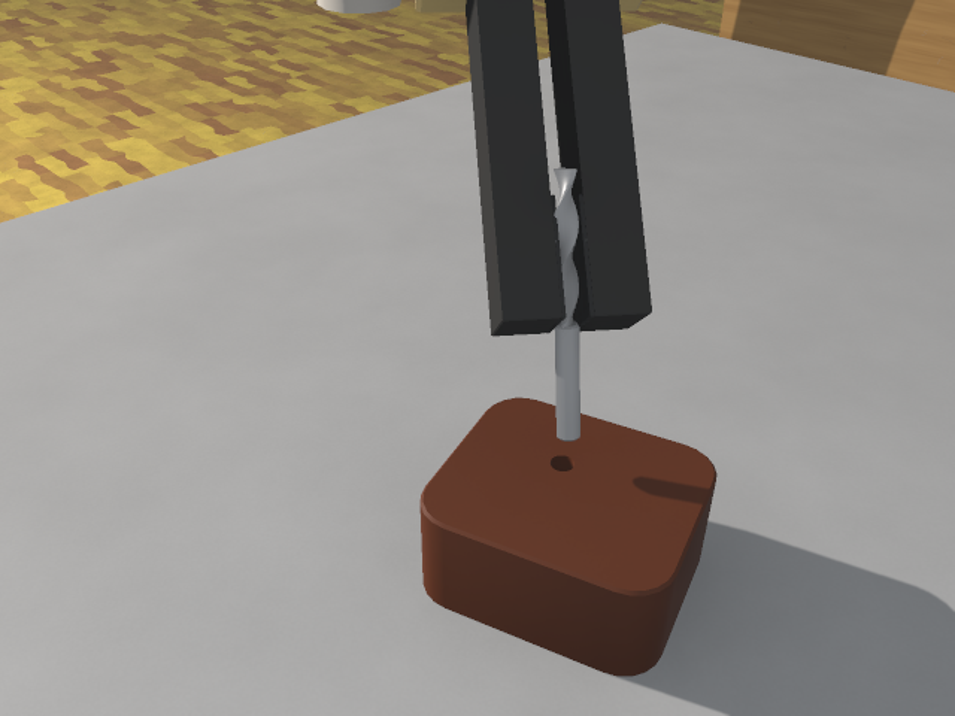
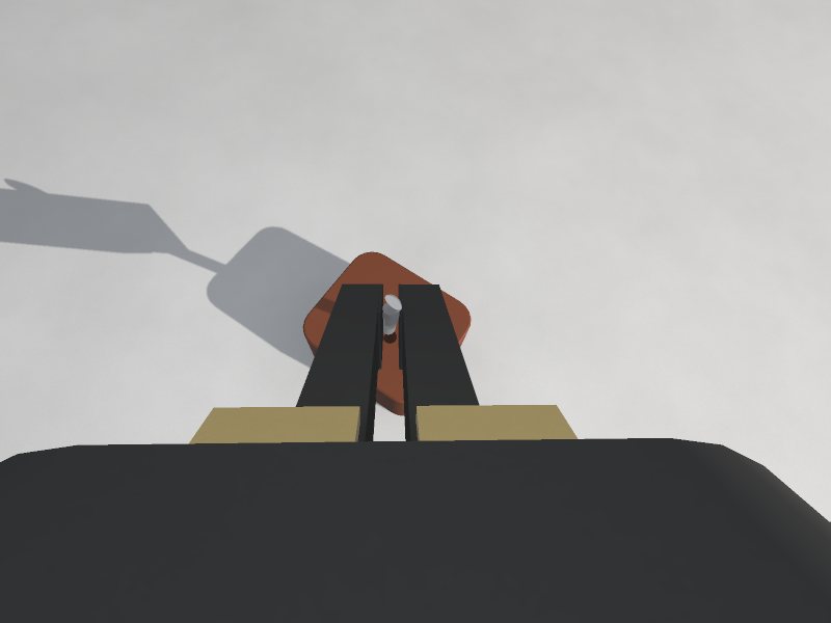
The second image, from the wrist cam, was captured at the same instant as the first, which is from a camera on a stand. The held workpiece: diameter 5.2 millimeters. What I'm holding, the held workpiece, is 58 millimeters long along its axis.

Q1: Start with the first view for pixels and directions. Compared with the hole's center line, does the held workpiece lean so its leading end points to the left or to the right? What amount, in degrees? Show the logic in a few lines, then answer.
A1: Leading end at (568, 437)
50 mm back along its center line: (565, 211)
If it were straight, that would be at (585, 232)
The difference has a component of 21.8 px to the left
At about 5.15 px/mm, that's 21.8 / 5.15 = 4.2 mm
Its rear end leans asin(4.2 / 50) = 5° that way, so its leading end points to the right
=> Right, 5°
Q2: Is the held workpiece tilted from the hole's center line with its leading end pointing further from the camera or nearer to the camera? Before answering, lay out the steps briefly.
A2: If it were straight, the held workpiece would be seen about 51° from end-on
It's seen about 65° from end-on
Its rear end leans 65 - 51 = 14° further from the camera, so its leading end points nearer to the camera
=> Nearer
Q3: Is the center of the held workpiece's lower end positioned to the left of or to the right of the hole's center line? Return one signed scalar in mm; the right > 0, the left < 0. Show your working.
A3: Leading end at (568, 437), hole at (562, 463)
Gap along the axis ≈ 8.0 mm
Pushed straight in, it lands at (566, 465)
Its miss has a component of 3.9 px to the right
Scale that way ≈ 4.47 px/mm
Offset = 3.9 / 4.47 = 0.9 mm
=> 0.9
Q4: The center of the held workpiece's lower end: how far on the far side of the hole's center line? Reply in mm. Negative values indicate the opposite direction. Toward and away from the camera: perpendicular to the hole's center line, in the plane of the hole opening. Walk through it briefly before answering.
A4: The first view: leading end at (568, 437), hole at (562, 463)
The second view: leading end at (388, 327), hole at (389, 336)
Let g be the gap along the axis, d the offset away from the first view's camera, and s the offset to the right in the first view
s ≈ 0.9 mm
In the first view it looks 5.7 mm out along the axis: 0.76 g + 0.65 d = 5.7
In the second view it looks 3.4 mm out along the axis: 0.35 g - 0.91 d + 0.23 s = 3.4
Solving: g = 7.9 mm, d = -0.5 mm
=> -0.5
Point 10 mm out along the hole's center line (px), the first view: (565, 428)
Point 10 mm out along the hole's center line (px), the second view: (390, 327)
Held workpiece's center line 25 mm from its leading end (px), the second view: (389, 319)
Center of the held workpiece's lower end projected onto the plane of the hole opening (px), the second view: (388, 335)
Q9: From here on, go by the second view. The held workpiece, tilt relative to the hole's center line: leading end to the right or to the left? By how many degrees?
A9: Left, 1°
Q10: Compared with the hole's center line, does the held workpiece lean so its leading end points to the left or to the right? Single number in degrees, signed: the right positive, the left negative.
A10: -1
